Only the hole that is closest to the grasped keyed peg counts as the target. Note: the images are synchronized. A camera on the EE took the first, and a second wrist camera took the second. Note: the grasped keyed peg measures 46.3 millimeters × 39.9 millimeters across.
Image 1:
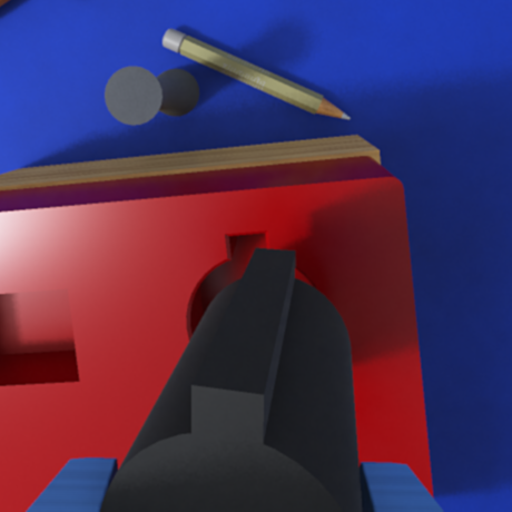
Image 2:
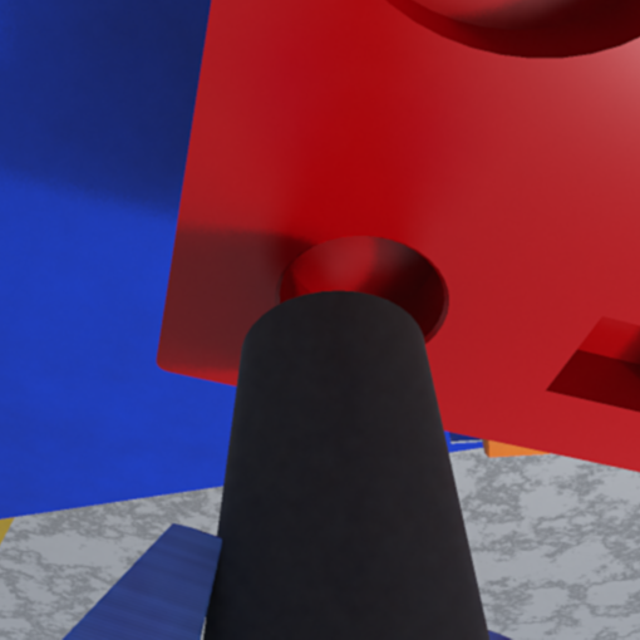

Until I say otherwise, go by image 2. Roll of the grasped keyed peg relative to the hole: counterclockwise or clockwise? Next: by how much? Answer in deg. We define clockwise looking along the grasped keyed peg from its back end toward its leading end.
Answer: clockwise, 7°
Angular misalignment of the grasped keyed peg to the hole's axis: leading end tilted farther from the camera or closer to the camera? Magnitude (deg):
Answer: closer, 2°
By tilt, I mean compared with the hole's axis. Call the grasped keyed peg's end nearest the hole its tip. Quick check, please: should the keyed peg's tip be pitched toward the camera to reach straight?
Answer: No
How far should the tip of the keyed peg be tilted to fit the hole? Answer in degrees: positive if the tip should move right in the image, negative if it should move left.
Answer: +5°
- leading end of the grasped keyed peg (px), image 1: (273, 347)
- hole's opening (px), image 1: (256, 323)
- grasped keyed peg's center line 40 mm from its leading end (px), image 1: (246, 469)
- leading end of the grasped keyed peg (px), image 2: (333, 356)
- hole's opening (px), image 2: (361, 304)
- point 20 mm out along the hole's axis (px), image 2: (360, 372)
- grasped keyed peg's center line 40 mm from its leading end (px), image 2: (343, 565)
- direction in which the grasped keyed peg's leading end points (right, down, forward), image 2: [-0.06, -0.56, 0.83]
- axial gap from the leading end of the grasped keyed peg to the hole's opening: 0.0163 m
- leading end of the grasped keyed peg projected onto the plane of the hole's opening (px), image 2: (337, 303)
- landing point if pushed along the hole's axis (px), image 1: (274, 317)
